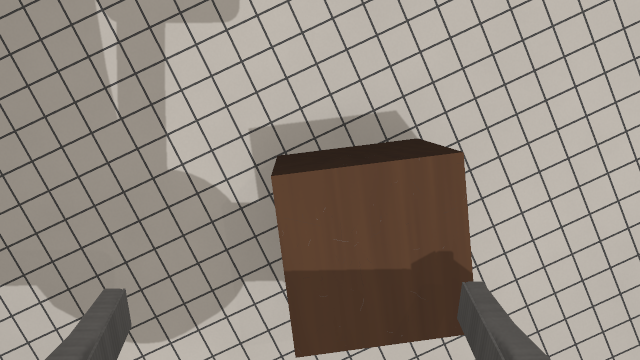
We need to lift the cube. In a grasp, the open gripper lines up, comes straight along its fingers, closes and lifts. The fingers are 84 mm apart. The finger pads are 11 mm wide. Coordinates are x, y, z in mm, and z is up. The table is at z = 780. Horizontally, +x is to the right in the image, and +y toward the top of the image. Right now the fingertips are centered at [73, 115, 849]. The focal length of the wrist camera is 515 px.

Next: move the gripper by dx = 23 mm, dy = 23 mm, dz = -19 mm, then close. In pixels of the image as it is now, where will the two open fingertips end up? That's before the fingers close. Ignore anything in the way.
[228, 200] and [519, 197]

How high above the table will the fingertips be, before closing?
50 mm

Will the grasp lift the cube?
Yes

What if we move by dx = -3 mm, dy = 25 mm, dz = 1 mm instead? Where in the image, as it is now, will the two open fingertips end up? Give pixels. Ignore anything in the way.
[107, 211] and [450, 207]
